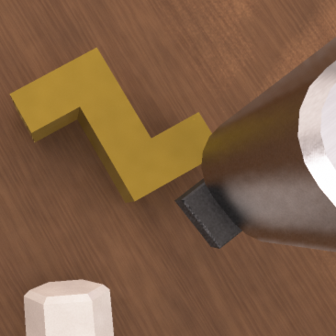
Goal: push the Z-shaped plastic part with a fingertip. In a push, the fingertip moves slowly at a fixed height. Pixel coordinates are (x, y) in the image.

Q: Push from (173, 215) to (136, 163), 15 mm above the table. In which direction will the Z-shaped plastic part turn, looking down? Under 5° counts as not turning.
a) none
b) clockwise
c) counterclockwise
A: a
